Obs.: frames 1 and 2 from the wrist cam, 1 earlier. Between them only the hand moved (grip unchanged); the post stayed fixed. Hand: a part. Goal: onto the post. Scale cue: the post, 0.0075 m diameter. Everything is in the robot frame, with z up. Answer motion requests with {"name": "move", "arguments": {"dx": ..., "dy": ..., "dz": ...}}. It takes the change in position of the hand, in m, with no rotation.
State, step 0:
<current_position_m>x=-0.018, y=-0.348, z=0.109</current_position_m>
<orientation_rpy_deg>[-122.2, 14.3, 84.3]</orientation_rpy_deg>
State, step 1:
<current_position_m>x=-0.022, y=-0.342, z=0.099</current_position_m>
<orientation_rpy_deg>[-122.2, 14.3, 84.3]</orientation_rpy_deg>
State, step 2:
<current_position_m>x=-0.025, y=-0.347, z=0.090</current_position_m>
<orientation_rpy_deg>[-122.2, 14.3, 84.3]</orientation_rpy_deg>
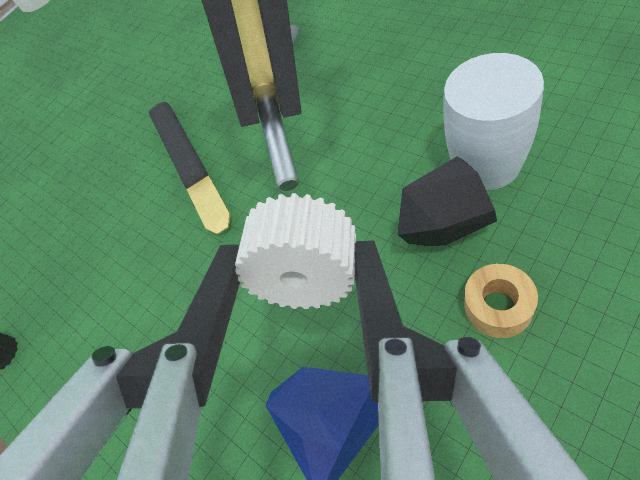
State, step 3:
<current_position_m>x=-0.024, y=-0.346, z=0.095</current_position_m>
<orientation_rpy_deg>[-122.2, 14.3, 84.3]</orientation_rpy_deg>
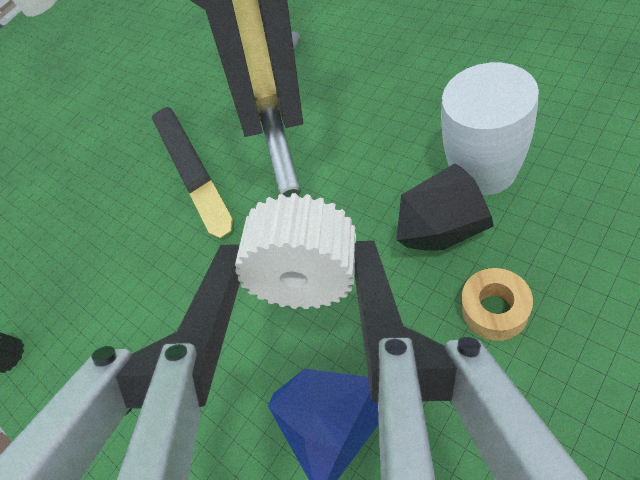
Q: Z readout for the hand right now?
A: 0.095
